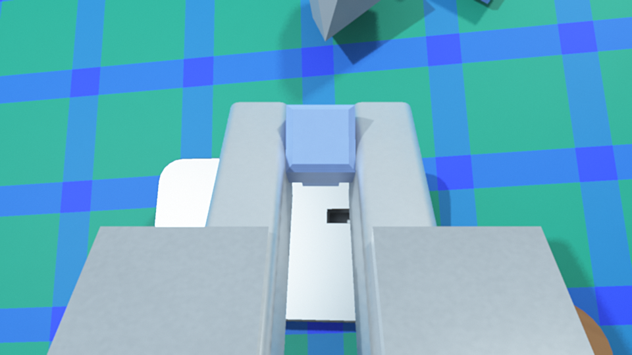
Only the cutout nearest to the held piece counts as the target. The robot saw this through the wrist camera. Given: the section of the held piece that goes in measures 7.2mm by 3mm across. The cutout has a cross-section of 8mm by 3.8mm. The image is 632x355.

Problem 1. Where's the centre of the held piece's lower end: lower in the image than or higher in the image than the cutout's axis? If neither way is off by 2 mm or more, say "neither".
neither
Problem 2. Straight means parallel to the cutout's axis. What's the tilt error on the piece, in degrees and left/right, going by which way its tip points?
8° left
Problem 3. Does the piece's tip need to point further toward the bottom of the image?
Yes
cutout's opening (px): (341, 216)
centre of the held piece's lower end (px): (320, 178)
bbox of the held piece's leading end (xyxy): [302, 171, 338, 186]
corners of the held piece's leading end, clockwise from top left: (302, 171), (338, 171), (338, 186), (302, 186)
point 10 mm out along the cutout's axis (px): (337, 208)
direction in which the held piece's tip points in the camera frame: [0.00, 0.18, 0.98]
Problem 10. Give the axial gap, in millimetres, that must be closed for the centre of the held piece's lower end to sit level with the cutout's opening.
Can't tell exactly from nearly end-on: probably 34 to 51 mm. A side view would help.
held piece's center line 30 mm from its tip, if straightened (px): (291, 129)
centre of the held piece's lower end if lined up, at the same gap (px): (318, 176)
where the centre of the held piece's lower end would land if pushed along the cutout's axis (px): (343, 218)
